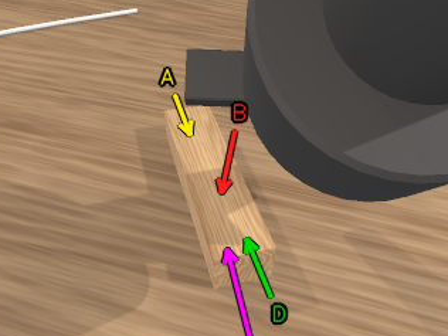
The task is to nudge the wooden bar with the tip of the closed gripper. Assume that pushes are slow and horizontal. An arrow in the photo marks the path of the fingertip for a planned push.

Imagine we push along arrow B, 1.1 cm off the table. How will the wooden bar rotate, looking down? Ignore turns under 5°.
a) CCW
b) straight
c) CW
b
